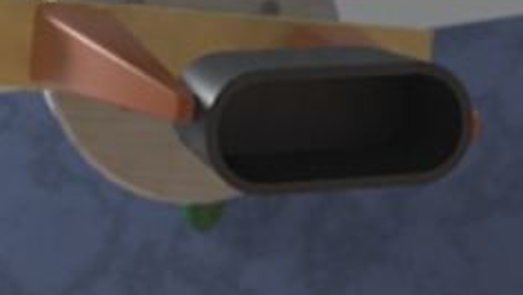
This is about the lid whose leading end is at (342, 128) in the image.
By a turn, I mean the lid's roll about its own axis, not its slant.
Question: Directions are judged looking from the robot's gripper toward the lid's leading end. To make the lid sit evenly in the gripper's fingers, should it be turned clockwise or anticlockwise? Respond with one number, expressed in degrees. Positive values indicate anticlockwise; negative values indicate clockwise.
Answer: 7
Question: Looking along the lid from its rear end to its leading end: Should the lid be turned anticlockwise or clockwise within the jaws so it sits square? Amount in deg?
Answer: anticlockwise, 7°
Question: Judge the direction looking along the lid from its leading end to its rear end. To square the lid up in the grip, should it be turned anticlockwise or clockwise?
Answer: clockwise
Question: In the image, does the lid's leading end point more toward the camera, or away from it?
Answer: toward
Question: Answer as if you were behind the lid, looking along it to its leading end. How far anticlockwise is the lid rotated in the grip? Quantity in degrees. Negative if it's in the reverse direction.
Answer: -7
